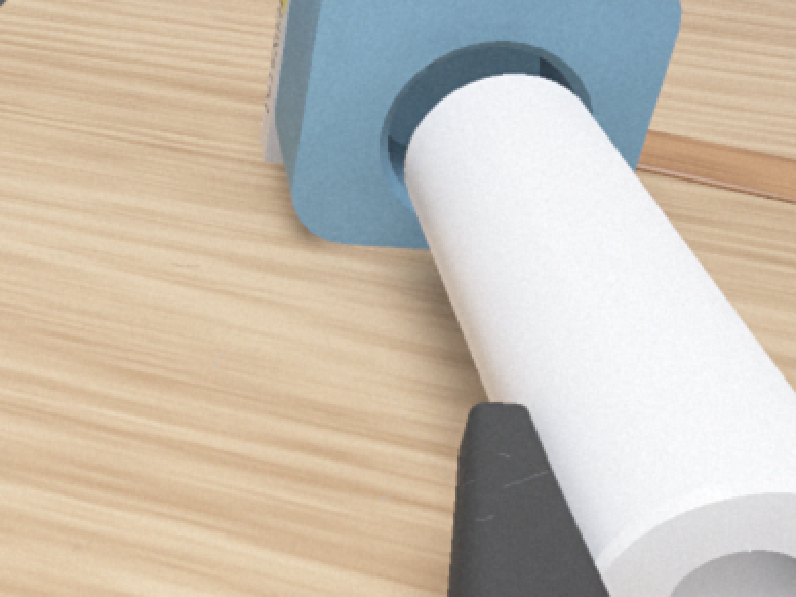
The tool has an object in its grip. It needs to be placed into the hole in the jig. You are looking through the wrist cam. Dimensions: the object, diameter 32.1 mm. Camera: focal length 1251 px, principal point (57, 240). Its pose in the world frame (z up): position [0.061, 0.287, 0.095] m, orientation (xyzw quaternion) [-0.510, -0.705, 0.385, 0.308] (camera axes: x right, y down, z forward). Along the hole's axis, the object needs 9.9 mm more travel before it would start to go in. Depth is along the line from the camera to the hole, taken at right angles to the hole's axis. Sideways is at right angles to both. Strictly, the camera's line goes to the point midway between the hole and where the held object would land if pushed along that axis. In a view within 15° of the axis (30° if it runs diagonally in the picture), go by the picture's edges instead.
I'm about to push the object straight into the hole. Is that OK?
Yes. It's lined up and straight, so guide it straight in.

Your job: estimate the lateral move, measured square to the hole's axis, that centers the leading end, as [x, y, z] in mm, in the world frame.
[0.0, 0.0, -0.7]

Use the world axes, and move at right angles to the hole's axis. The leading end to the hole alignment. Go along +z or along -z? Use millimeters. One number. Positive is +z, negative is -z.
-0.7

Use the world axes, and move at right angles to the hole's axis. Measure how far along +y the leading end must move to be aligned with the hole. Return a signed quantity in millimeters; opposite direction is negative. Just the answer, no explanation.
0.0

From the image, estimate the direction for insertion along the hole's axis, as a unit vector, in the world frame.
[-0.97, -0.24, 0.00]

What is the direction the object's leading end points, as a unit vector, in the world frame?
[-0.97, -0.24, 0.00]

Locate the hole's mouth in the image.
(485, 139)

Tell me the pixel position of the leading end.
(500, 161)

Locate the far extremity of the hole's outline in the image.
(522, 208)

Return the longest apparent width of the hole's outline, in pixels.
198

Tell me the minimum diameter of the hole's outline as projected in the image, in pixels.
162

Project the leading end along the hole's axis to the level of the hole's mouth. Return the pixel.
(486, 135)

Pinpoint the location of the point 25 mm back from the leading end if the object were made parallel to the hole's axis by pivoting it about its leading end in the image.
(540, 235)

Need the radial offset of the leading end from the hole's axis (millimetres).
0.7
